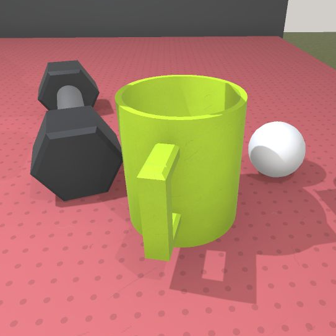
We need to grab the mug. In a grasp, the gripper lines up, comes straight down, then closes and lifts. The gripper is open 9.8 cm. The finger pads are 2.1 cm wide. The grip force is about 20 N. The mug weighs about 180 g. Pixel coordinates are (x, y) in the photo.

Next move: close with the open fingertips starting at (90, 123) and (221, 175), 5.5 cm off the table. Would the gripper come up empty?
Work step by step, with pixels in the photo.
Way in: clear.
The fingers overlap it by 2.6 cm from their tips.
Width at the pads: 6.5 cm
Once gripped, the pads press on it about 20° from head-on.
Weight: about 180 g
Center of mass: (180, 170), 1.8 cm horizontally from the middle of where it's gripped
The pads can hold that.
Answer: No
